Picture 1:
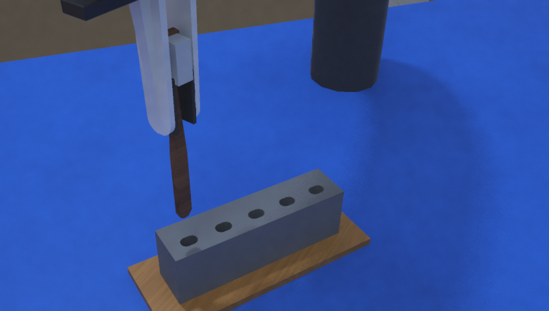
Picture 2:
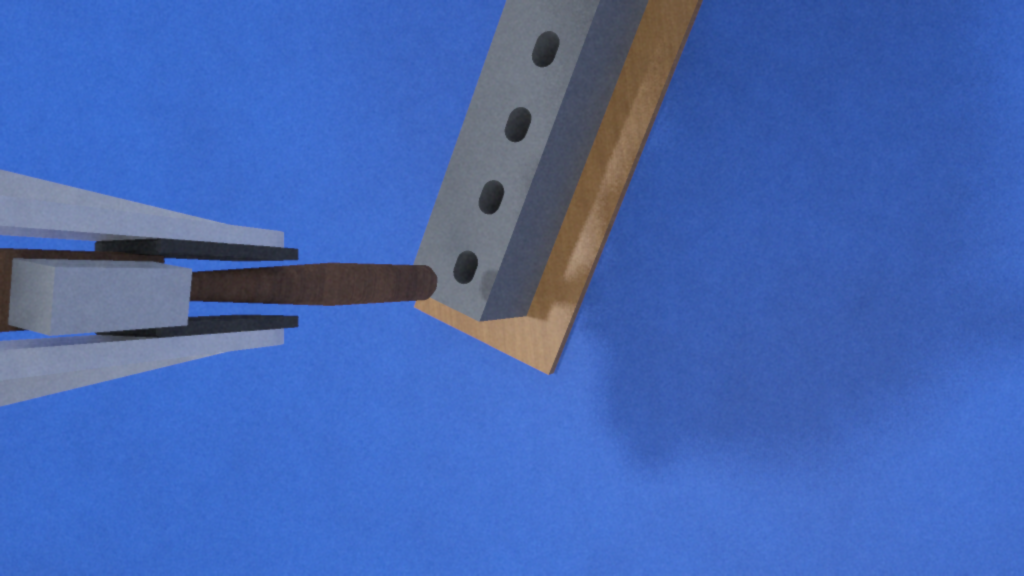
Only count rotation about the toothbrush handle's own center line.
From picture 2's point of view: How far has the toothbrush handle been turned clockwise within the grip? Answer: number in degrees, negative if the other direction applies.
+8
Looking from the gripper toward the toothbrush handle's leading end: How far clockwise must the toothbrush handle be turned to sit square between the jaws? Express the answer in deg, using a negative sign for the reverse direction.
-8
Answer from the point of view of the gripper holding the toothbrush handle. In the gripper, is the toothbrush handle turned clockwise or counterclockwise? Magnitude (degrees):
8° clockwise
